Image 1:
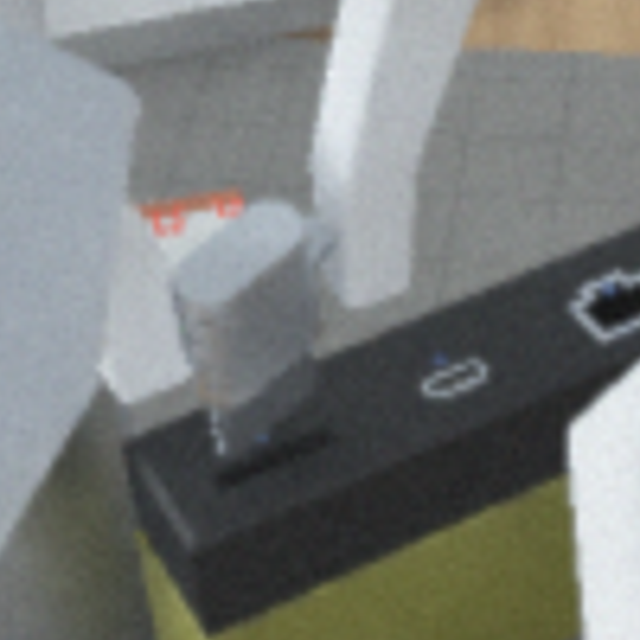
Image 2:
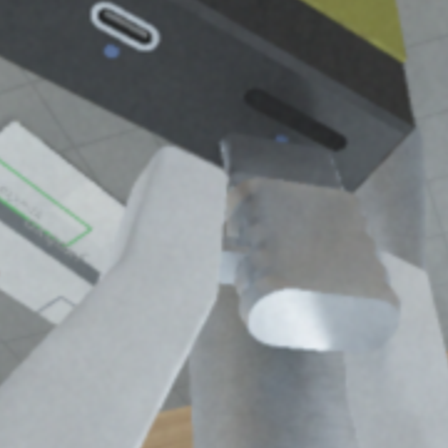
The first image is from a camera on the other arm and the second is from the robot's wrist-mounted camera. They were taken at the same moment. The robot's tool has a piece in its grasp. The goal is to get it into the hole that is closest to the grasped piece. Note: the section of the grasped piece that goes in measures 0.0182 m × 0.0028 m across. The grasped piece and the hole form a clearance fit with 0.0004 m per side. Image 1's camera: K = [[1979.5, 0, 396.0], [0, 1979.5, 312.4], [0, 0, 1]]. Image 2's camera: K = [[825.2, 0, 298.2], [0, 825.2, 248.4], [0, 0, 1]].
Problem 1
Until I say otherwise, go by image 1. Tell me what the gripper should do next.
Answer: Swing the piece's rear end 10.5° away from the viewer, pivoting on its tip. Roll it 16.0° clockwise, as seen from its rear end. Move the piece 4.0 mm toward the viewer. Then slide it straight in.
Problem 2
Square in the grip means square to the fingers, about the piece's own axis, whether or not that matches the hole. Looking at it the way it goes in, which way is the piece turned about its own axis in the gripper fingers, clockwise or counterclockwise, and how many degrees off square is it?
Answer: 16.4° counterclockwise
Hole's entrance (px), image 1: (274, 458)
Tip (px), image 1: (269, 418)
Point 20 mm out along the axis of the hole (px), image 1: (261, 359)
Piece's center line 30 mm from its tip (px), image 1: (247, 294)
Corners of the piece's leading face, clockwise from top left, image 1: (219, 450), (305, 377), (317, 387), (232, 461)
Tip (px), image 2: (276, 148)
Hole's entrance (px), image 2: (297, 120)
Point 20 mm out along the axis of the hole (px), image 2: (298, 204)
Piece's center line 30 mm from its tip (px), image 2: (311, 272)
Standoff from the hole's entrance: 4.0 mm
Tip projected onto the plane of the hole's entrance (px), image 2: (276, 132)
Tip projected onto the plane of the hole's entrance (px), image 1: (271, 437)
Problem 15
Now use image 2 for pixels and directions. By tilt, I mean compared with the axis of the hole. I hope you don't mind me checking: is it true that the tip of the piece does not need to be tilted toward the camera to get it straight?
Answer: No
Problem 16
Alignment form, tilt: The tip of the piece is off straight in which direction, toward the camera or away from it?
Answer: The tip is off straight by 5.0° away from the camera.
